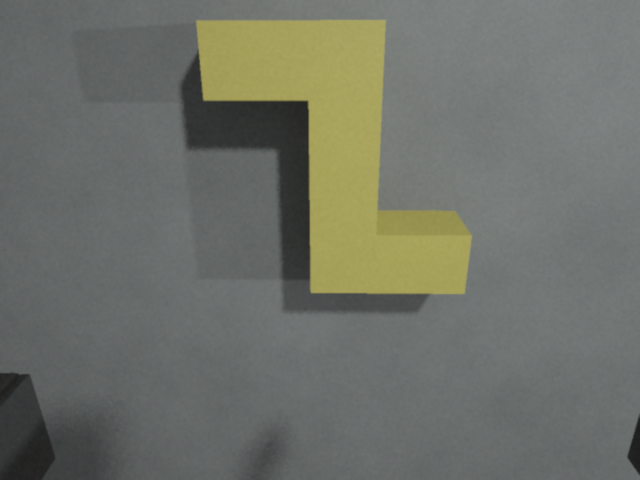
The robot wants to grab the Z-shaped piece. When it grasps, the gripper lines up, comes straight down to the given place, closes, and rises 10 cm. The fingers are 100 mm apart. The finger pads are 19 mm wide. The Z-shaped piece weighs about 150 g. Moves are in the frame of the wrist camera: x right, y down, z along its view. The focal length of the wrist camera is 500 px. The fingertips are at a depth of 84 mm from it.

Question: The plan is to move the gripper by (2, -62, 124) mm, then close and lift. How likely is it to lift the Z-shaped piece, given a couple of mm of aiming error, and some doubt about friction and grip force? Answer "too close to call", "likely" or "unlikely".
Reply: likely

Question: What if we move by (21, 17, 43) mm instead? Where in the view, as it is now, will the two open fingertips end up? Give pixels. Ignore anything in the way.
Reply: (219, 423) and (614, 422)

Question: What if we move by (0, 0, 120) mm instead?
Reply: (205, 313) and (449, 311)

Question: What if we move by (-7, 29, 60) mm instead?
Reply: (134, 443) and (481, 442)

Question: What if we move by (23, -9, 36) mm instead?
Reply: (218, 328) and (637, 324)

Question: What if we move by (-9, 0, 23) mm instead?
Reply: (63, 379) and (527, 376)
